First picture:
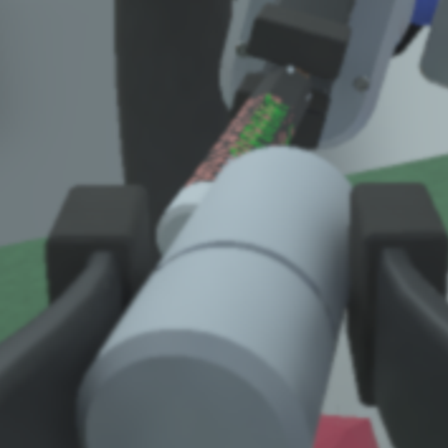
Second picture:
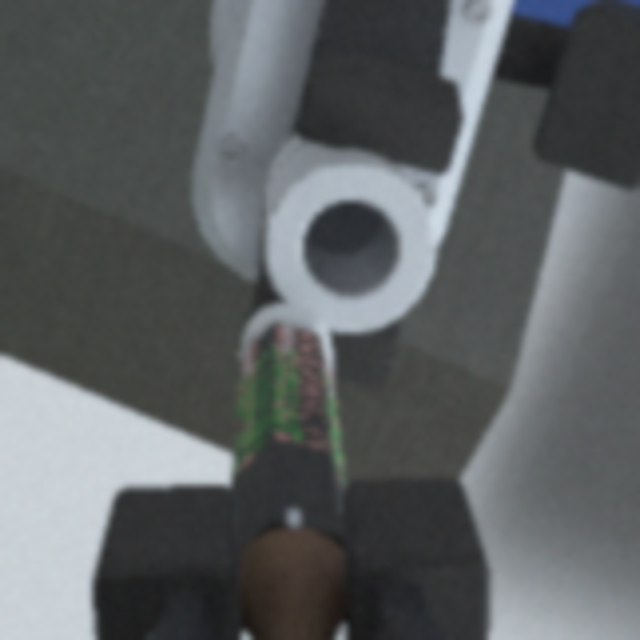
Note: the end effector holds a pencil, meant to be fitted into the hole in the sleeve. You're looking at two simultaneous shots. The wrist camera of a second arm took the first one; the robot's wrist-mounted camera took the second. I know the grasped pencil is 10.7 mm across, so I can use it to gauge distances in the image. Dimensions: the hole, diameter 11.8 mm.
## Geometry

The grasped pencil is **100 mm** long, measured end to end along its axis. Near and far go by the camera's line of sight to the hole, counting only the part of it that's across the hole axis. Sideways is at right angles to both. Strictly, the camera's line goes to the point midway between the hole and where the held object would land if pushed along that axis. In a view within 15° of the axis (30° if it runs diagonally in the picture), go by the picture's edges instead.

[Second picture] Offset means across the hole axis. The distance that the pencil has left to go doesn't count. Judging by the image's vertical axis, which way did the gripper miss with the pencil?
Down
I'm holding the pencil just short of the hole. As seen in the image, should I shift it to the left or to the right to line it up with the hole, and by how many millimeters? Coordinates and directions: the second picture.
To the right, 8.0 mm
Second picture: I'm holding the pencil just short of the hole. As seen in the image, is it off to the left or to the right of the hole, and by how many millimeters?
To the left, 8.0 mm
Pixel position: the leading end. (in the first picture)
(192, 242)
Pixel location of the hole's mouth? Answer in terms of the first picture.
(284, 221)
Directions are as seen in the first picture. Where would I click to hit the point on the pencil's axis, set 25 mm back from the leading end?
(232, 177)
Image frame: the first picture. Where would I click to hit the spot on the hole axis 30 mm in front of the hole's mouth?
(316, 147)
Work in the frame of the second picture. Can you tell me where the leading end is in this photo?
(286, 344)
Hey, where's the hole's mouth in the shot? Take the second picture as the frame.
(350, 248)
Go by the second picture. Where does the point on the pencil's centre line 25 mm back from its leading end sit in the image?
(287, 399)
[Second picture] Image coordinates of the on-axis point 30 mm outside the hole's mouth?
(363, 300)
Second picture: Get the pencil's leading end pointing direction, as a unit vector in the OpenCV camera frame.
[-0.06, -0.28, 0.96]
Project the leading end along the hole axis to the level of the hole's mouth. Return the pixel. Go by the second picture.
(286, 340)
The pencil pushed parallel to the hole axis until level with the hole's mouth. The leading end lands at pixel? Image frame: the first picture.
(188, 248)
